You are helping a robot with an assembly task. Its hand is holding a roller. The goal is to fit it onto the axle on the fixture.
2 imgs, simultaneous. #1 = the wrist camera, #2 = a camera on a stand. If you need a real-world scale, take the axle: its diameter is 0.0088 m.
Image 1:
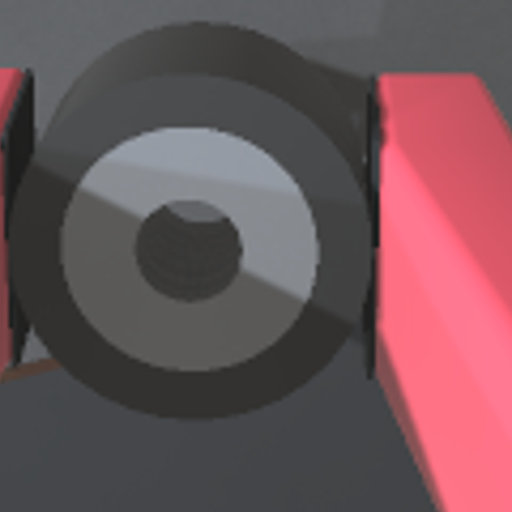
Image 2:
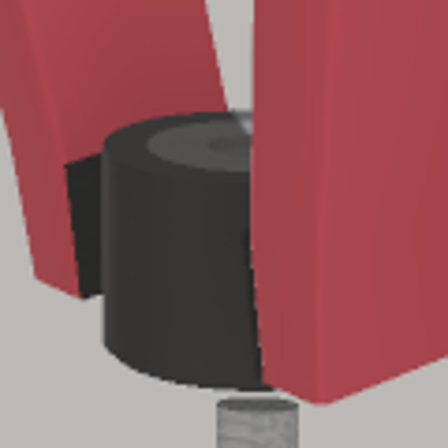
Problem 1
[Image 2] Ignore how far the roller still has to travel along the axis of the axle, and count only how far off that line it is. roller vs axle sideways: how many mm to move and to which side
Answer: 1.2 mm, right
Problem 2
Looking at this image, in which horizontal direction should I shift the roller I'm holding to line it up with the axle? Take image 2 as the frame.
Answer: To the right.
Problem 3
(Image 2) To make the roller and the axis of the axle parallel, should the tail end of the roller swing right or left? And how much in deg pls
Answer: 0°
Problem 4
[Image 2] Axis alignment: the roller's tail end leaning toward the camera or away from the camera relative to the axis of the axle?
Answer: Toward
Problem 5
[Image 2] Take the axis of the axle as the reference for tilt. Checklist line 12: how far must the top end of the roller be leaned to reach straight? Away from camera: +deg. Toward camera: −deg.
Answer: 8°
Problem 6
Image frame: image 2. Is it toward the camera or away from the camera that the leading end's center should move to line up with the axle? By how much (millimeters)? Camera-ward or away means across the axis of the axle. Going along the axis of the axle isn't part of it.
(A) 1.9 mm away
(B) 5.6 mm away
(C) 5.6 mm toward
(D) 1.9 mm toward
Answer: A
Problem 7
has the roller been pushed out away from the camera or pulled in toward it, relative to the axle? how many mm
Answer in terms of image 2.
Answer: pulled in toward the camera, 1.9 mm
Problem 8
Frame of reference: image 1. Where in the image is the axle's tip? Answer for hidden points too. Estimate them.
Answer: [205, 142]
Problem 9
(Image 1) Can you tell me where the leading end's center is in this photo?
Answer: [202, 177]
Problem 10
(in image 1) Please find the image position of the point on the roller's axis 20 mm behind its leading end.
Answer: [189, 244]
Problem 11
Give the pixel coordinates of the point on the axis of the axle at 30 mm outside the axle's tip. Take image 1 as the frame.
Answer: [145, 209]
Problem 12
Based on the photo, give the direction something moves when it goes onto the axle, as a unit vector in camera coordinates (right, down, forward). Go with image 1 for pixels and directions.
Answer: [0.22, -0.15, 0.96]
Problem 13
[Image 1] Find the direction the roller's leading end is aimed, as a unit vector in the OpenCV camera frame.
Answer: [0.10, -0.24, 0.97]
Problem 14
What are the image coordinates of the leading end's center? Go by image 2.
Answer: [247, 346]
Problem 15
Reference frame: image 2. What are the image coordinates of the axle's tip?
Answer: [257, 404]
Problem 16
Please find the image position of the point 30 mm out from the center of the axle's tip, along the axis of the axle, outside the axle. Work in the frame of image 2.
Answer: [260, 123]
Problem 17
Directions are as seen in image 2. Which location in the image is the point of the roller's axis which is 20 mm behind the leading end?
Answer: [250, 162]
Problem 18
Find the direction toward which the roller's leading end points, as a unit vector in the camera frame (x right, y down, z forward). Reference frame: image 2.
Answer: [0.00, 0.98, 0.20]
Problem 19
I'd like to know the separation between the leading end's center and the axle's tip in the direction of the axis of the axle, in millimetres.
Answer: 6.6 mm
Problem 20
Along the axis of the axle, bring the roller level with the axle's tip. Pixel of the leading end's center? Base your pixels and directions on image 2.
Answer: [246, 408]
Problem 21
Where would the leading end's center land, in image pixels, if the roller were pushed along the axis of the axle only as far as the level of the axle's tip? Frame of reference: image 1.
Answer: [213, 163]
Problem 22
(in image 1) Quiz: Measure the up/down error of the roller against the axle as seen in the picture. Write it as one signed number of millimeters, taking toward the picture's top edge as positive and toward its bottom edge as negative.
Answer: -2.1 mm
